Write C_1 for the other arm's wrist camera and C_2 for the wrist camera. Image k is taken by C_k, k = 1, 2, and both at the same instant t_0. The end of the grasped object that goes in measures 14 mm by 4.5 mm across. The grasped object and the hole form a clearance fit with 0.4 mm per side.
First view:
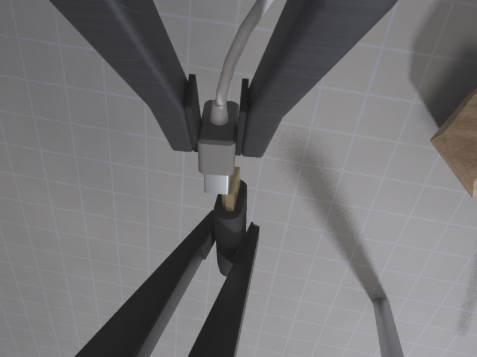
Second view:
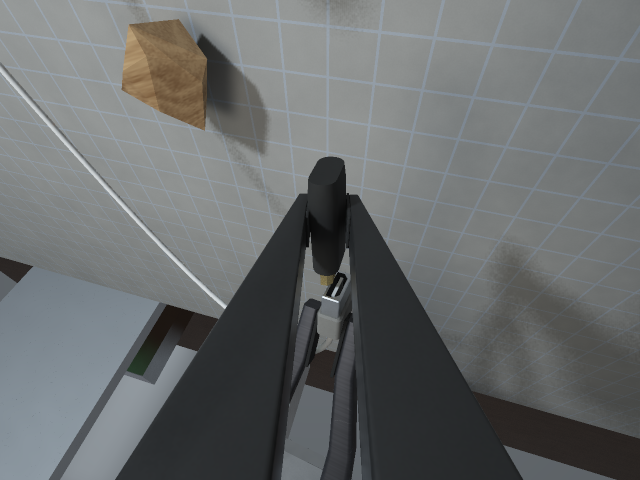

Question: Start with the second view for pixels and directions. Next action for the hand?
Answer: Swing the grasped object's back end 3.5 deg right and 2.1 deg away from the camera, pivoting on its tip. Turn it 6.7 deg clockwise, as seen from its back end. Move the grasped object 3 mm right and 3 mm towards the camera. Then guide it straight in.
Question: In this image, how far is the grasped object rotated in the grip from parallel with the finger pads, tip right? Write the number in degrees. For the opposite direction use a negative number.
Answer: 2.7
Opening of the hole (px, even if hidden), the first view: (218, 175)
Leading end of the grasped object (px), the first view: (230, 179)
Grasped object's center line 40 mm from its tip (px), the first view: (231, 246)
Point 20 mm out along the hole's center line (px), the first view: (218, 210)
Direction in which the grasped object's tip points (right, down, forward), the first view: [0.00, -0.72, -0.69]
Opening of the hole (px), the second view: (337, 285)
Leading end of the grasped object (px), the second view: (330, 273)
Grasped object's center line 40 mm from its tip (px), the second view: (327, 193)
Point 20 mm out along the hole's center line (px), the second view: (340, 248)
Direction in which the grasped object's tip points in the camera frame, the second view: [0.04, 0.75, 0.65]
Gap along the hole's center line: 3 mm
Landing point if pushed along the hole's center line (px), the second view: (330, 279)
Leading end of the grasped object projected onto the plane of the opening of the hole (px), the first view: (230, 172)
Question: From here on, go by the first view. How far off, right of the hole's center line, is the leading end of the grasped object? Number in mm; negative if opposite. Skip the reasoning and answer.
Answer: 4
